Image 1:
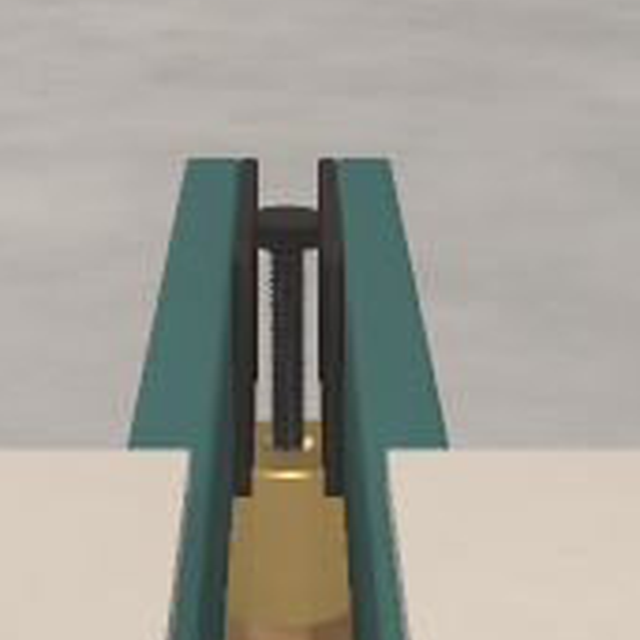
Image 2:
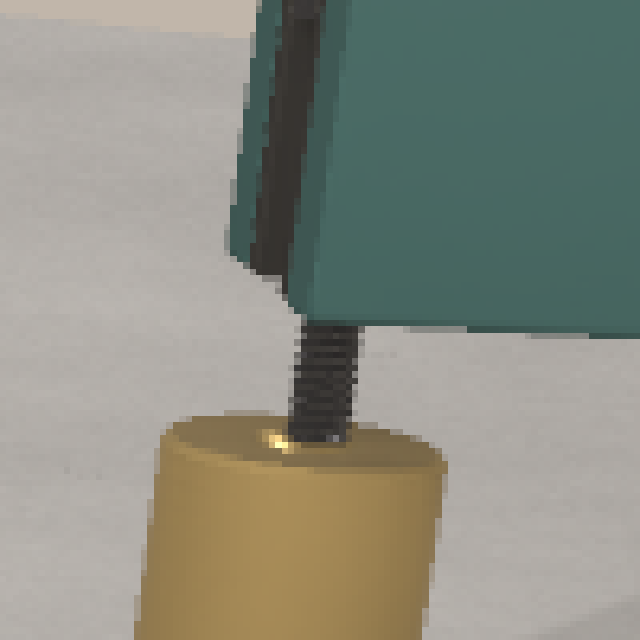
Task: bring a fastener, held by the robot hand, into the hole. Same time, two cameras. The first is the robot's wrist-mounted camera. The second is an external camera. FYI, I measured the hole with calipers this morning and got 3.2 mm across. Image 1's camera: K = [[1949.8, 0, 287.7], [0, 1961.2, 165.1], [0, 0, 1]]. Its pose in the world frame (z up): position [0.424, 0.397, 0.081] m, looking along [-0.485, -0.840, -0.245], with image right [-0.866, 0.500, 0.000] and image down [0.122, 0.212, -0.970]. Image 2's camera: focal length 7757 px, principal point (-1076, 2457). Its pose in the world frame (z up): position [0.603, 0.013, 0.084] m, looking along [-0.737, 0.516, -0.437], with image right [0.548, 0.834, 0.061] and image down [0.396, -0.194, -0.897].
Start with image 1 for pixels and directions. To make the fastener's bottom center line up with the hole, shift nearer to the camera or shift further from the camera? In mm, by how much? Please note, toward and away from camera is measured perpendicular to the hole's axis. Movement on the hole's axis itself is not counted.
further, 0.5 mm

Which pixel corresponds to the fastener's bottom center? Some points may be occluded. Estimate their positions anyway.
(287, 444)

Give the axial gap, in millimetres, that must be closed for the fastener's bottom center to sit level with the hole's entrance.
0.2 mm

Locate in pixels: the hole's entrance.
(288, 444)

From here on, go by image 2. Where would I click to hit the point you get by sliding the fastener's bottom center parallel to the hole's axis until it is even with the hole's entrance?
(316, 442)

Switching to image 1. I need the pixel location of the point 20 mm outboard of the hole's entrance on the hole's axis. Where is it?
(288, 218)

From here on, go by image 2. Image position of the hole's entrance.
(304, 442)

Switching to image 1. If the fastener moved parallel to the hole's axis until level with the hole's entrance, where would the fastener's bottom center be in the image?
(287, 446)

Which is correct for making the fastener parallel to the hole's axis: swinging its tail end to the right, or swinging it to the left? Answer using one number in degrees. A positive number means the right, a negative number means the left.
0

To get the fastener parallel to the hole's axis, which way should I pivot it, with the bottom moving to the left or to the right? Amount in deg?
0°

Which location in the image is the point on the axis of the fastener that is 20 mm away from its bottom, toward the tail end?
(287, 218)

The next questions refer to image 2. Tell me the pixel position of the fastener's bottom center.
(316, 439)

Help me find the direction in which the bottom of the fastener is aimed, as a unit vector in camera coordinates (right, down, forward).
[-0.06, 0.90, 0.44]
